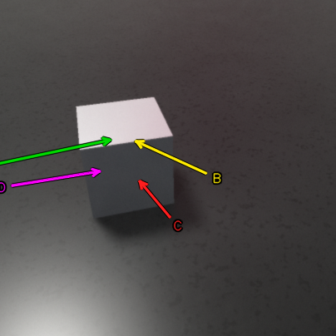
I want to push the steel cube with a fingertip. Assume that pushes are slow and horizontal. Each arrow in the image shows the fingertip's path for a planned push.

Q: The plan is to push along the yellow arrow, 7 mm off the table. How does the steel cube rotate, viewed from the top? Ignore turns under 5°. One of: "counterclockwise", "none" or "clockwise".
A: counterclockwise

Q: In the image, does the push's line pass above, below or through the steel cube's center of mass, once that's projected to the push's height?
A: Above it

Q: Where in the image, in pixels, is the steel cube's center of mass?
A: [125, 154]

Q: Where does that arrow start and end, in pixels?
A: From [205, 173] to [136, 141]
